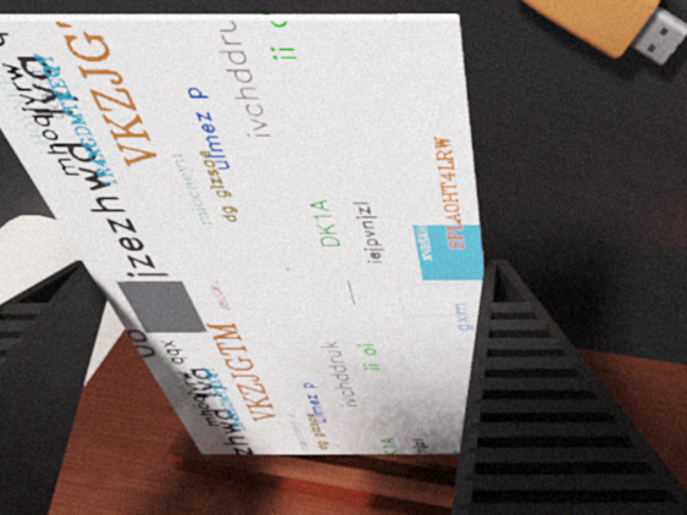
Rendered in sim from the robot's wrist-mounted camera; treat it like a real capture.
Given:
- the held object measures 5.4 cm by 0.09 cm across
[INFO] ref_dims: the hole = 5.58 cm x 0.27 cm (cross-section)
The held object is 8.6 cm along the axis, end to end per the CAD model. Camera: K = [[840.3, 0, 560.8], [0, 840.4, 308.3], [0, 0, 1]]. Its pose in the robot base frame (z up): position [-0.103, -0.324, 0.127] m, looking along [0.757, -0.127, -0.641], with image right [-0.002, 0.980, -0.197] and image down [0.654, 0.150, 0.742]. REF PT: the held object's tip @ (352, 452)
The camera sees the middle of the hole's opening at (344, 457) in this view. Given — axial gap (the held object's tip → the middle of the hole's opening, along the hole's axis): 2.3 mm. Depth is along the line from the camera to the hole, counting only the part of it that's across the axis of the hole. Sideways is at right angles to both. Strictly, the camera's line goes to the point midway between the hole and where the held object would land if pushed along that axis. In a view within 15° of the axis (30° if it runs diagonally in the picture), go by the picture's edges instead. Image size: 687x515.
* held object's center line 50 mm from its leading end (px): (283, 259)
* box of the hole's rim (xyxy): [200, 425, 494, 490]
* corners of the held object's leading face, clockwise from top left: (211, 450), (494, 449), (494, 454), (210, 454)
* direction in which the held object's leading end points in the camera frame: [0.00, 0.65, 0.76]
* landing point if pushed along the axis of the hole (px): (354, 458)
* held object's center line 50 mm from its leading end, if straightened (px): (283, 259)
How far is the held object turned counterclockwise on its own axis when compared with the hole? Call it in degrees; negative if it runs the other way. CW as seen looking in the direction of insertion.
+12
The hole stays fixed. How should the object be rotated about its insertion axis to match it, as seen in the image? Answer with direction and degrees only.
clockwise 12 degrees
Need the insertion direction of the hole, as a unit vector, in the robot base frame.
[1.00, 0.00, 0.00]
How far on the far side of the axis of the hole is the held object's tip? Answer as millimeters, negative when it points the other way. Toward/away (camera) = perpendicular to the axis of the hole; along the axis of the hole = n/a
-1.1
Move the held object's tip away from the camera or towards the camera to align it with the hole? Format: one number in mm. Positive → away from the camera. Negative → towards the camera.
+1.1
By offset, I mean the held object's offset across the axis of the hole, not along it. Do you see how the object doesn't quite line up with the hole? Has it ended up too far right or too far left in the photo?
It's ended up too far right.
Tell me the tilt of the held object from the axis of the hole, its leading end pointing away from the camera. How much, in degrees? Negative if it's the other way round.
0
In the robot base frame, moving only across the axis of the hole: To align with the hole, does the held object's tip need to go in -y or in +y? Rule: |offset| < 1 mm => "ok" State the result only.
-y
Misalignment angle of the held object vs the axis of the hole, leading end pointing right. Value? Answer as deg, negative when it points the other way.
0
